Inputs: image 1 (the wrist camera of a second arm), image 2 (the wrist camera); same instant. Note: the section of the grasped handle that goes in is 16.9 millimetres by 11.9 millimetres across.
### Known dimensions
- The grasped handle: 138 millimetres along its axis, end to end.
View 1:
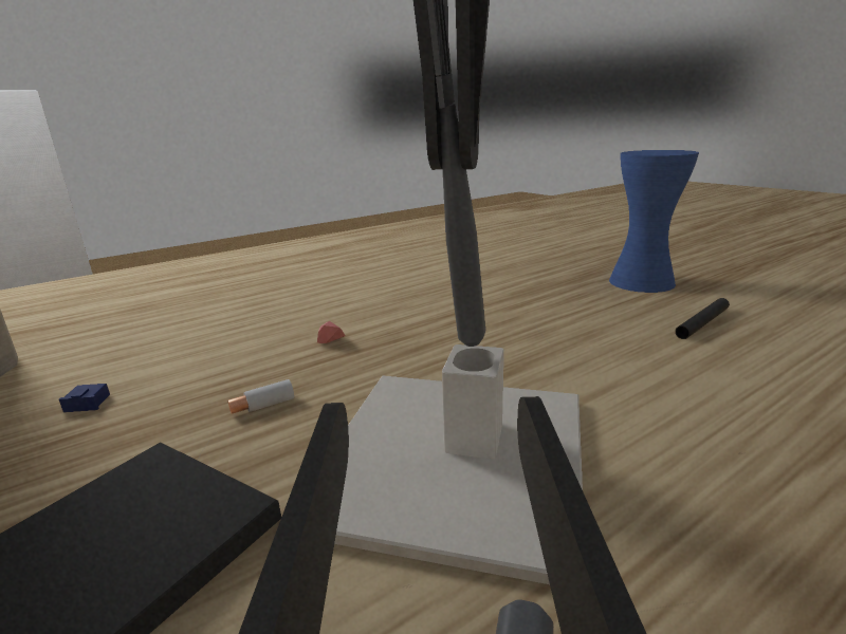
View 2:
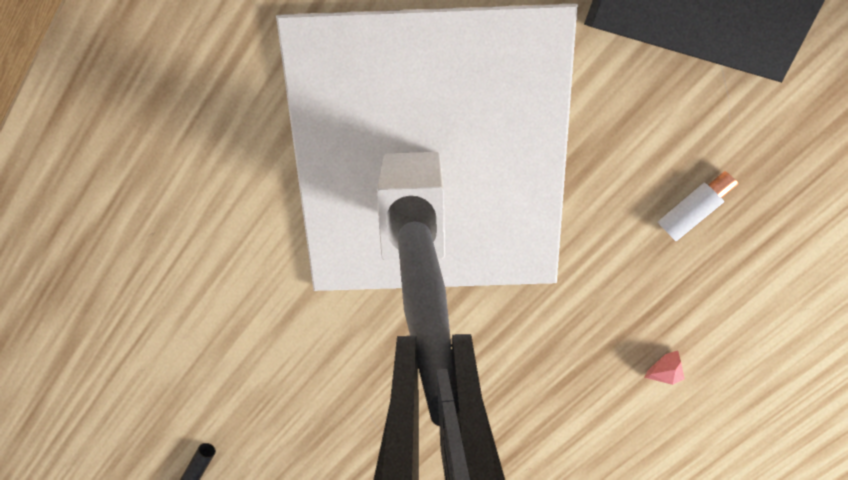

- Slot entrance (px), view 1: (474, 359)
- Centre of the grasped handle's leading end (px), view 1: (472, 340)
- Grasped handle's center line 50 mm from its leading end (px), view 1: (461, 235)
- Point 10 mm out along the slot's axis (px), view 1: (474, 339)
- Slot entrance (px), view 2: (411, 225)
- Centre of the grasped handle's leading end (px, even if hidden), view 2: (414, 240)
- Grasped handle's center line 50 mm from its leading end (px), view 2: (424, 300)
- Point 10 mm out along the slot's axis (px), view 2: (411, 236)
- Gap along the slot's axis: 0.80 cm
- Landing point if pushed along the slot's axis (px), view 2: (414, 231)
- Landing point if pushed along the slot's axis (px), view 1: (472, 356)

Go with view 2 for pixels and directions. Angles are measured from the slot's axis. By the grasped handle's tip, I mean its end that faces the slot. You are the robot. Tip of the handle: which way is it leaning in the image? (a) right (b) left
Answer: b

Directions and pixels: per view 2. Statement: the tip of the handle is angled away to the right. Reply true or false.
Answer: false

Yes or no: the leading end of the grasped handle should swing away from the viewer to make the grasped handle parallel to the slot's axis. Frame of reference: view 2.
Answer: No

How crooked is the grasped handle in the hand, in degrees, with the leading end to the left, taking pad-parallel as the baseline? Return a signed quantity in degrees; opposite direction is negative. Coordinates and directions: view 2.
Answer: 4

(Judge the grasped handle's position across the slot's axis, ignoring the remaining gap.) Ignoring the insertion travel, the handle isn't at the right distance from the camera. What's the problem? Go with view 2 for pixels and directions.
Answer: It's too far from the camera.

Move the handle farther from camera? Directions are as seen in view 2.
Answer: No

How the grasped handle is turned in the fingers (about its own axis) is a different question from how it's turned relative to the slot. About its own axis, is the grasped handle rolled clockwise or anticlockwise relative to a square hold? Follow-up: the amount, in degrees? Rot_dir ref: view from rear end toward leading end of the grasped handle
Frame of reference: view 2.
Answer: Anticlockwise, 1 degree

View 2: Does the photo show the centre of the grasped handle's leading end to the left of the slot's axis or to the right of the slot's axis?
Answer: Right

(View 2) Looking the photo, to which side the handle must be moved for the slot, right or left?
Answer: Left

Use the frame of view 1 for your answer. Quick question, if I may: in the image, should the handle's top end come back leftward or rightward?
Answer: It should come back 5° rightward.

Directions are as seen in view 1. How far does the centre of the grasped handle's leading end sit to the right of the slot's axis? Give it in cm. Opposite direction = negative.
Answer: -0.06
